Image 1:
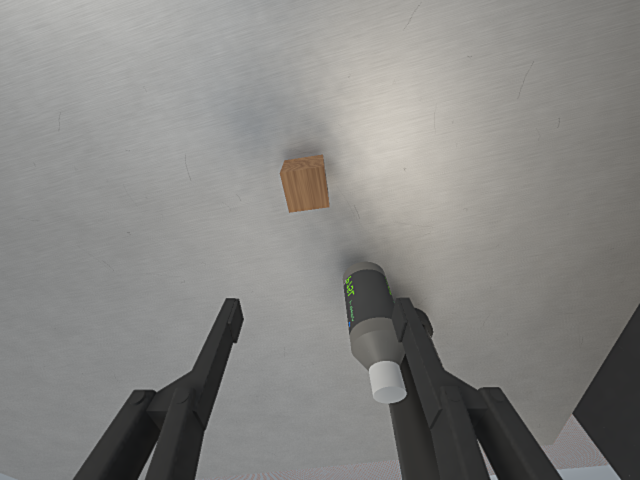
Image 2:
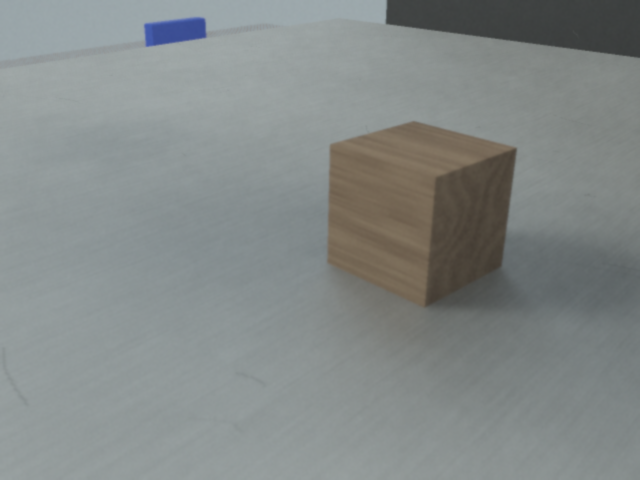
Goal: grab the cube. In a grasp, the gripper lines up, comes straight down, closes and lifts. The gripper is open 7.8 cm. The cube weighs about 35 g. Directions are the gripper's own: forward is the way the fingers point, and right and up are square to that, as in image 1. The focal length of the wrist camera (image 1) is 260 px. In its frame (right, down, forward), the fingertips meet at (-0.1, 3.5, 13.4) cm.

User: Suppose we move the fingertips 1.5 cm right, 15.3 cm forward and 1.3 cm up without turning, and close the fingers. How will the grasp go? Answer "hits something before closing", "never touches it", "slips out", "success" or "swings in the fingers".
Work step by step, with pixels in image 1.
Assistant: Open fingertips: (293, 180) and (372, 180)
Their height above the table: 1.3 cm
Way in: a finger hits the cube at (289, 197).
Answer: hits something before closing

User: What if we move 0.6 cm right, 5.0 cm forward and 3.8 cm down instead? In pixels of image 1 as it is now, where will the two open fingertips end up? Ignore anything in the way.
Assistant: (273, 292) and (377, 292)

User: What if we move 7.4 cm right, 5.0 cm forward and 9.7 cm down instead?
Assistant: (358, 340) and (446, 340)
